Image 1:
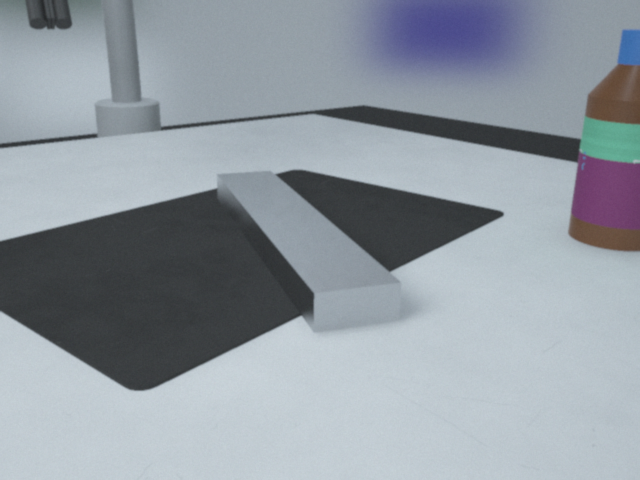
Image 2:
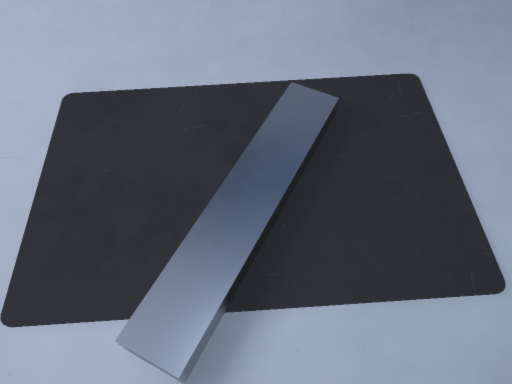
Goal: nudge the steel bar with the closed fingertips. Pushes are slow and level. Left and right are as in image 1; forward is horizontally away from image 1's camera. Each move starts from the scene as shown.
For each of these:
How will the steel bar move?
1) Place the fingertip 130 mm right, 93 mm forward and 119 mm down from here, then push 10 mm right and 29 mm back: It slides along with almost no turn.
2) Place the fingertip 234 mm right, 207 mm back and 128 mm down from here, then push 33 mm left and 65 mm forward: It slides along with almost no turn.
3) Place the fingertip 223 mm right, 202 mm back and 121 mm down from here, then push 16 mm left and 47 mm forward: It slides along with almost no turn.
